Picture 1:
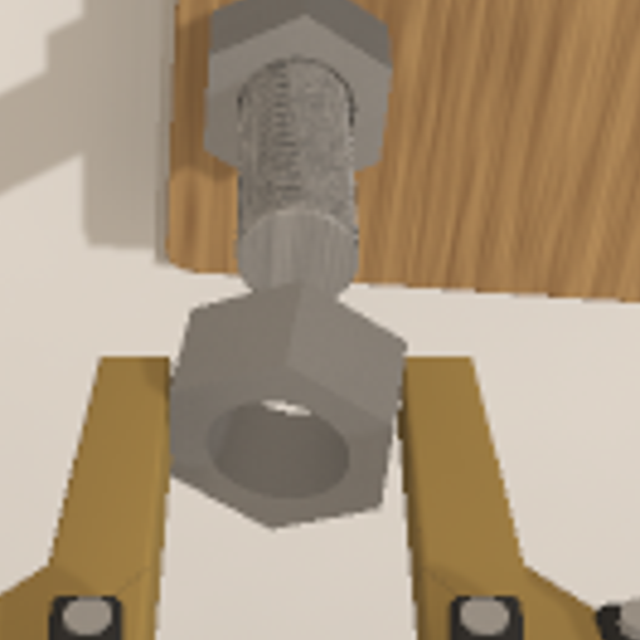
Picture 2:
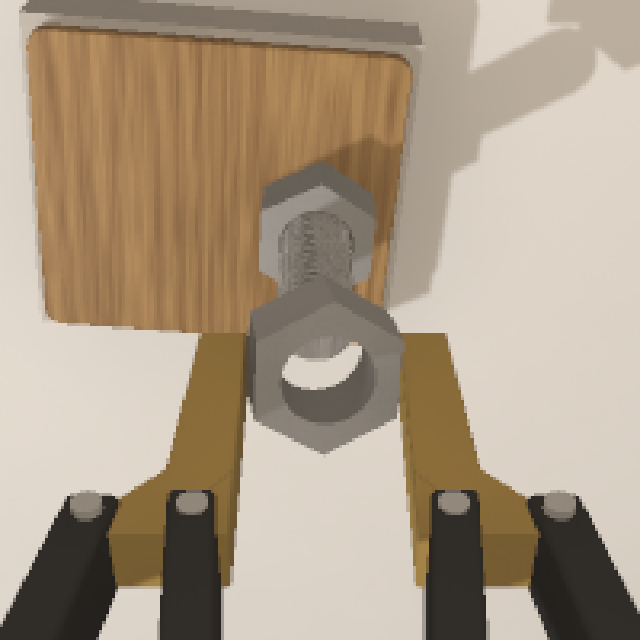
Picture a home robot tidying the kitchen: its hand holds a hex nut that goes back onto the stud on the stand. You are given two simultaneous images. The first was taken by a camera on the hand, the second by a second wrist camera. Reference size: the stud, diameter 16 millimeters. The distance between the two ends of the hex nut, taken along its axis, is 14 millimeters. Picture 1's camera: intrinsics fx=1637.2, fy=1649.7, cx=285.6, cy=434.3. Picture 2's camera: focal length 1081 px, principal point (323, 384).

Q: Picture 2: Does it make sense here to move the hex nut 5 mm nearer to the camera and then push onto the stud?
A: Not yet. That move goes the wrong way. Swing the hex nut's back end 9 degrees to the left and 8 degrees further from the camera, pivoting on its leading end. Move the hex nut 5 mm further from the camera. Then guide it straight on.
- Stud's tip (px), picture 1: (297, 261)
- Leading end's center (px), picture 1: (295, 366)
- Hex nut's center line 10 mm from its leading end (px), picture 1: (282, 428)
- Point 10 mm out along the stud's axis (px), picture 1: (297, 310)
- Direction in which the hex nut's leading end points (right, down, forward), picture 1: [0.15, -0.75, 0.65]
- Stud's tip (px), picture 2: (315, 329)
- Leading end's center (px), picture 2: (317, 348)
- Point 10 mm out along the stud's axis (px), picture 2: (315, 356)
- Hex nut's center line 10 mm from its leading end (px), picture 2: (325, 372)
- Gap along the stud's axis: 15 mm
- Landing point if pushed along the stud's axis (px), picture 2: (317, 308)
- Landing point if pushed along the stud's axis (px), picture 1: (294, 292)
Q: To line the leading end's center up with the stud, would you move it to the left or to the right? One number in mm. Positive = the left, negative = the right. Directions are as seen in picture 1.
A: 0
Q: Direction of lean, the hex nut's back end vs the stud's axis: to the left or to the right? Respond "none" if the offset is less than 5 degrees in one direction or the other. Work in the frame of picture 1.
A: Left
